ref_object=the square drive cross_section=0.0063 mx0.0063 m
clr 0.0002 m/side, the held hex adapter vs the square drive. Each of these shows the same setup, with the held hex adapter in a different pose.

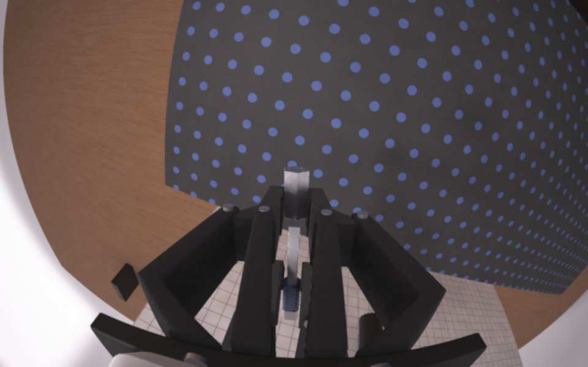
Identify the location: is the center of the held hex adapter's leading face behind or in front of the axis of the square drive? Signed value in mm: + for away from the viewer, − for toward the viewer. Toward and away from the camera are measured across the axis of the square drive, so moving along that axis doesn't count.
1
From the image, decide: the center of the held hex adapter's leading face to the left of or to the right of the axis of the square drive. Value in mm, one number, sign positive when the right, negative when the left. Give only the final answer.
0
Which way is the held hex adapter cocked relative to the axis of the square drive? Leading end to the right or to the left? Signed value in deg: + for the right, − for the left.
1
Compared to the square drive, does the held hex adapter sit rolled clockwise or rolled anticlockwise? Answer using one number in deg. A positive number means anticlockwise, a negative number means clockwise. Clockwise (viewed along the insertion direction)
8
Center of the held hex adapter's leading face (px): x=295, y=214

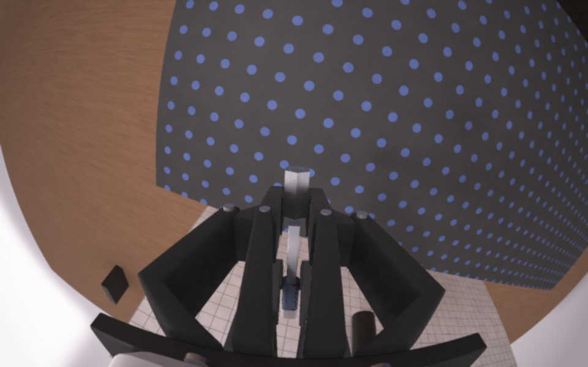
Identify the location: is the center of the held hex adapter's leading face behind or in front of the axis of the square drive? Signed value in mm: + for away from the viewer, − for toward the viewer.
0
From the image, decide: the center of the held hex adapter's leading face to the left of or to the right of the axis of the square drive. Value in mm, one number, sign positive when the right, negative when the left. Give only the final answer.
0
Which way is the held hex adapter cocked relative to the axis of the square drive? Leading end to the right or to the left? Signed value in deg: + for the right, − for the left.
0
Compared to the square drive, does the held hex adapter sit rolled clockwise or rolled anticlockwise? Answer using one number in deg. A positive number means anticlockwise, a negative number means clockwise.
0
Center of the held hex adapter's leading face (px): x=294, y=214
